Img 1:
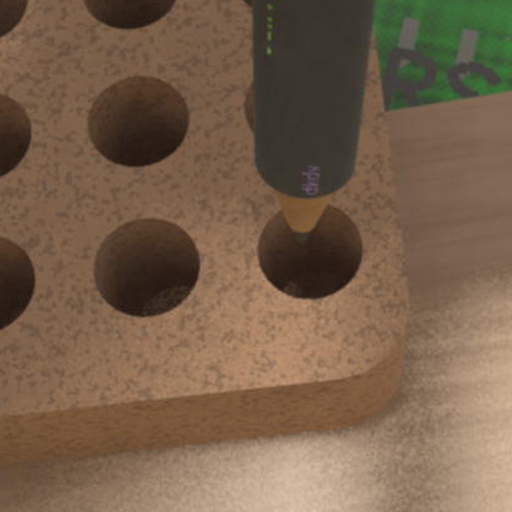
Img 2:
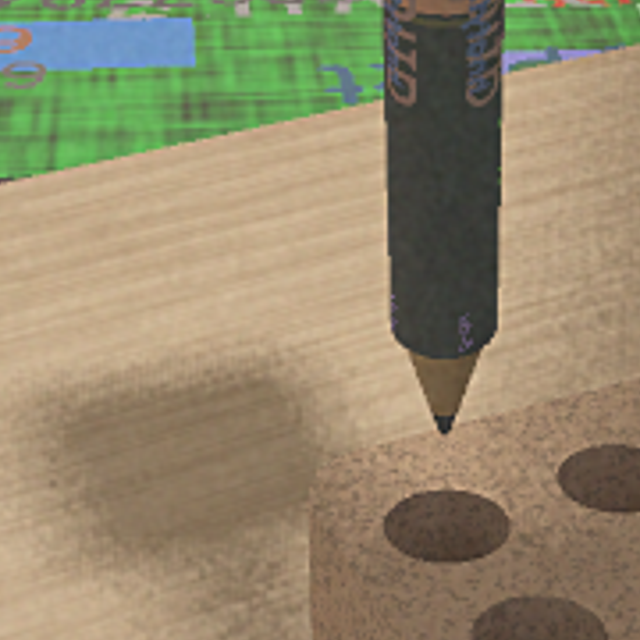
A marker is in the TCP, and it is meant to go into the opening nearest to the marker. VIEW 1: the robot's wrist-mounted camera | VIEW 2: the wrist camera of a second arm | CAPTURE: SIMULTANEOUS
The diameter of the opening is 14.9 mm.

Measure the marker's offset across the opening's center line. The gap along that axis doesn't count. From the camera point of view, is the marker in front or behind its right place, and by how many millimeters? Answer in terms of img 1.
In front, 3 mm
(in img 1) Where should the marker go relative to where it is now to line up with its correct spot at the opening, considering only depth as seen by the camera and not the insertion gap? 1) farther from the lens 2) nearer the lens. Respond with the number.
1
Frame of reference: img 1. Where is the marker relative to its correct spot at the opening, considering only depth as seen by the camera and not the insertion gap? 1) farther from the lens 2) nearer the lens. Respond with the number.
2
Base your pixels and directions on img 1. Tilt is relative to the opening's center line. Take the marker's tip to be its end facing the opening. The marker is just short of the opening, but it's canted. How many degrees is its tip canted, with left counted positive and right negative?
+6°
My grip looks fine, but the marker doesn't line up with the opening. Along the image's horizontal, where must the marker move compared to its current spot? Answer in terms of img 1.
To the right of it.
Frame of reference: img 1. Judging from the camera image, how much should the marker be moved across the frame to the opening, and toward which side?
1 mm toward the right
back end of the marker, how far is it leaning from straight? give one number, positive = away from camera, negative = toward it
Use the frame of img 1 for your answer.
+11°
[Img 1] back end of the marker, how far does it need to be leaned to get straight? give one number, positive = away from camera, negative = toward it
-11°
